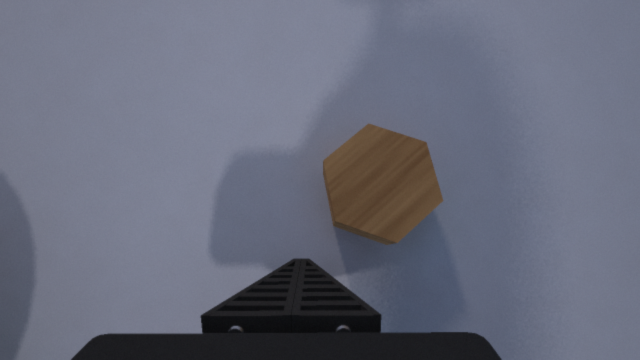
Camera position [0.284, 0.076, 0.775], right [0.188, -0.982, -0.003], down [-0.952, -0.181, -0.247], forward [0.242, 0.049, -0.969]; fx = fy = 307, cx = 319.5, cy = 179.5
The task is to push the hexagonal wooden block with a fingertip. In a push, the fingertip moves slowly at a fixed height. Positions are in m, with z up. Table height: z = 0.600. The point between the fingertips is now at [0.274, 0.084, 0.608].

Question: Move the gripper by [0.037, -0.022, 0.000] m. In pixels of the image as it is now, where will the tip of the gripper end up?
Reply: [355, 213]

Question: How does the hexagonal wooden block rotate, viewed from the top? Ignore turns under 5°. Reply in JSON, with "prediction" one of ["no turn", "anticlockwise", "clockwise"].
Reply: {"prediction": "no turn"}

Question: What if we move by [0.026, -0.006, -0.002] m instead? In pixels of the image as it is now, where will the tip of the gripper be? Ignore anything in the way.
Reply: [322, 228]
